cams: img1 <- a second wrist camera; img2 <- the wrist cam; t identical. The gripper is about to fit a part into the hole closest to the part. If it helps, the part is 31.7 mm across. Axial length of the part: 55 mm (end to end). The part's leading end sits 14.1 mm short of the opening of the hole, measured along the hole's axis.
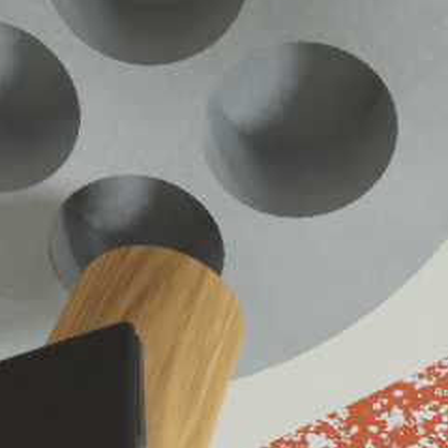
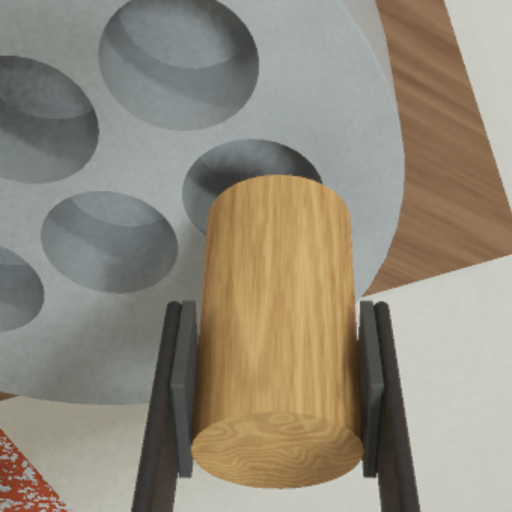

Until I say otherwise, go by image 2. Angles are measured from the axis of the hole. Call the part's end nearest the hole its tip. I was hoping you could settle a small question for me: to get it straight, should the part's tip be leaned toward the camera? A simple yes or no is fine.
No

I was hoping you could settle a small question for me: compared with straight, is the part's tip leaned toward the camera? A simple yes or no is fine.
Yes

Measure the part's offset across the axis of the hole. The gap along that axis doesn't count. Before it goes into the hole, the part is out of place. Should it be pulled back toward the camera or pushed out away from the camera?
Pushed out

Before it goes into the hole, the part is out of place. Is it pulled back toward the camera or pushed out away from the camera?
Pulled back

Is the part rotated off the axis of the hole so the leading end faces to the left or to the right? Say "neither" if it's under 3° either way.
neither
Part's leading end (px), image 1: (157, 317)
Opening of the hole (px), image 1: (135, 252)
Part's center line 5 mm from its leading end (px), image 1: (150, 335)
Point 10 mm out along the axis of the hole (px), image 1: (128, 282)
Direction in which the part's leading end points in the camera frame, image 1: [0.28, -0.63, 0.73]
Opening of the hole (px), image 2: (253, 197)
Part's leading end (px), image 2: (279, 223)
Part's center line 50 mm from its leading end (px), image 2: (277, 428)
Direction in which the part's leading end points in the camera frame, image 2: [0.00, -0.79, 0.62]
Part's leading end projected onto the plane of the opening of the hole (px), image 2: (279, 184)
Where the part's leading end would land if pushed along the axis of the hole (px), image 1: (165, 274)

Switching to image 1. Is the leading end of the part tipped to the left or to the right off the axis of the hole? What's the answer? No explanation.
Right

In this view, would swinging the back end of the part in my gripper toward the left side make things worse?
Yes
